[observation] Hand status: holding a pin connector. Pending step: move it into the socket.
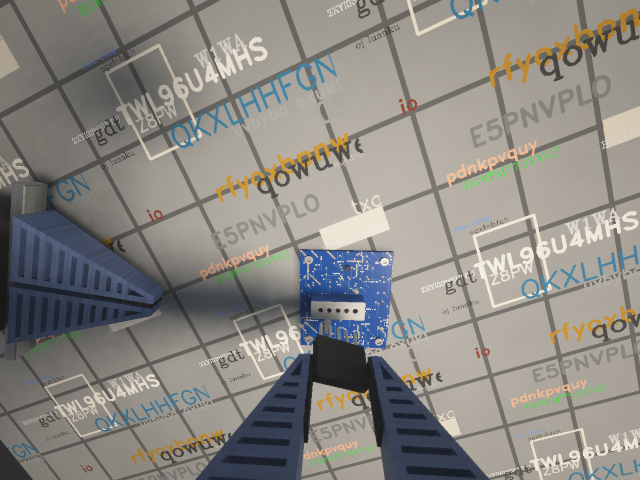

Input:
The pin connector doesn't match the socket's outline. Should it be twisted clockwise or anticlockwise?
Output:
anticlockwise
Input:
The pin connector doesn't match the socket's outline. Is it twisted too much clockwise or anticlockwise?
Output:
clockwise
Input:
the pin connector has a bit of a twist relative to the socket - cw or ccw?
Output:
cw
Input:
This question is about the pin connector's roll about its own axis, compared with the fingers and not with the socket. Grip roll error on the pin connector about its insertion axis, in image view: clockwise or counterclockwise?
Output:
clockwise
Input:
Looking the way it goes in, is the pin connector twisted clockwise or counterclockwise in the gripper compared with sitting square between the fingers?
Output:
It's twisted clockwise in the gripper.
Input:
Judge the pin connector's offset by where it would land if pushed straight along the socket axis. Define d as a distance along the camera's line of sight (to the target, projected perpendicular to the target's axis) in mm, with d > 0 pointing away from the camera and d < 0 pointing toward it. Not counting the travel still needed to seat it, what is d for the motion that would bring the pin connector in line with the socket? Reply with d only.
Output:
-5.0
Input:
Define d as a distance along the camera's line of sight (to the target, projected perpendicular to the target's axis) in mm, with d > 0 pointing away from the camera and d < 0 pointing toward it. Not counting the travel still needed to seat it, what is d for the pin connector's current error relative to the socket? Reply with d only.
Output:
5.0
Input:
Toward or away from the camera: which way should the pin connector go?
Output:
Toward the camera
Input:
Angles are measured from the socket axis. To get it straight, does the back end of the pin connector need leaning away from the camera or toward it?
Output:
Toward the camera
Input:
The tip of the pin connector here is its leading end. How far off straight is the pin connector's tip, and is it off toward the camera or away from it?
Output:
21°, toward the camera
